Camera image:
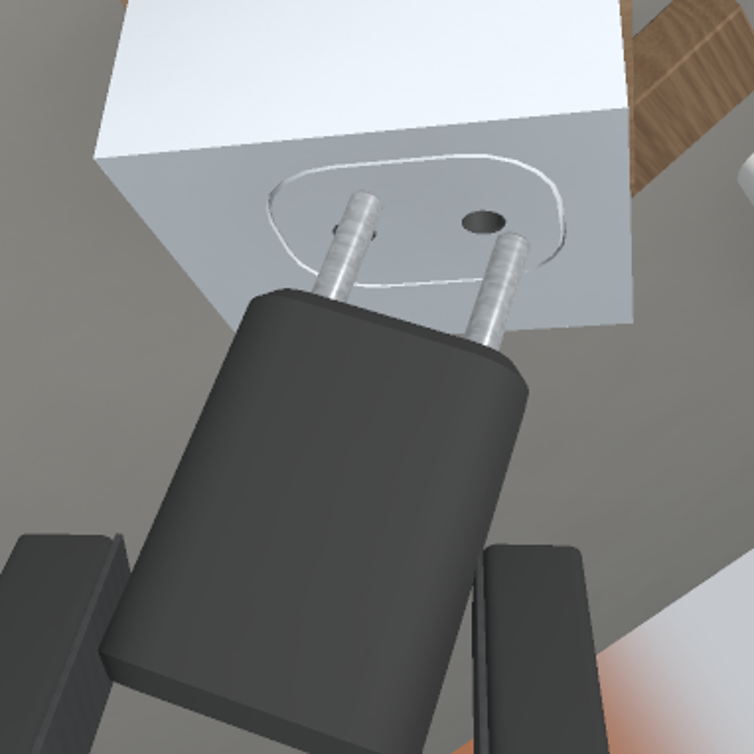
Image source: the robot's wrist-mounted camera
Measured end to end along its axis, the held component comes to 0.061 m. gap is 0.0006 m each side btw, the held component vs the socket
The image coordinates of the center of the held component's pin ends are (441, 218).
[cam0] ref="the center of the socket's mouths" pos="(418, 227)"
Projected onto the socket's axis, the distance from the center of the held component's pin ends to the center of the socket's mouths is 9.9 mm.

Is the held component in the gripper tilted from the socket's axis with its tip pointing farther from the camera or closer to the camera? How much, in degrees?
4 deg closer
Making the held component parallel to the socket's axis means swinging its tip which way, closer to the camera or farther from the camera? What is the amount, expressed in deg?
4 deg farther
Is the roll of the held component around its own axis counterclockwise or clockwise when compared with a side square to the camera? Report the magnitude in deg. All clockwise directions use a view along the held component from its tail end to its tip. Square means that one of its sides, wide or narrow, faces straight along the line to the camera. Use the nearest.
10 deg counterclockwise
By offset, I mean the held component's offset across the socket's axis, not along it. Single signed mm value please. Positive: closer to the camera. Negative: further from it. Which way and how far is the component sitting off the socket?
18
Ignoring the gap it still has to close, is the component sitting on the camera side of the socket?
Yes
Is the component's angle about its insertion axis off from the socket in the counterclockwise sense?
No.
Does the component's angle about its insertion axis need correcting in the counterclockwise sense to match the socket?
Yes.
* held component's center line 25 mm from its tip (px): (373, 402)
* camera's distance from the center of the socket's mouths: 14.5 cm
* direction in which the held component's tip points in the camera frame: [0.31, -0.87, 0.39]
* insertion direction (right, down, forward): [0.02, -0.88, 0.47]
